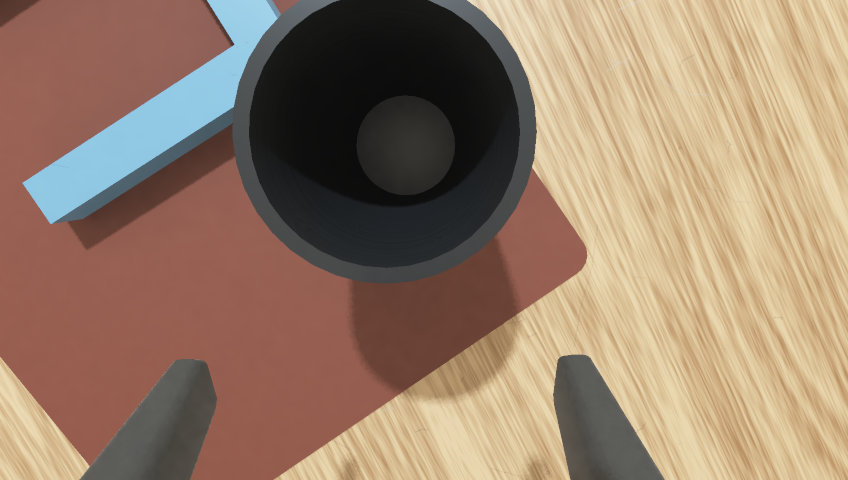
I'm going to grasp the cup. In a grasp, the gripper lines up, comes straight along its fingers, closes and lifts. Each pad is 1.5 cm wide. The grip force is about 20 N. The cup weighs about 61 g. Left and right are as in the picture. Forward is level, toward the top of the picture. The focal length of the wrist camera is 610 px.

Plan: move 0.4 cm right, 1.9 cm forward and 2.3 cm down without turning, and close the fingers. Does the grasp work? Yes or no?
No
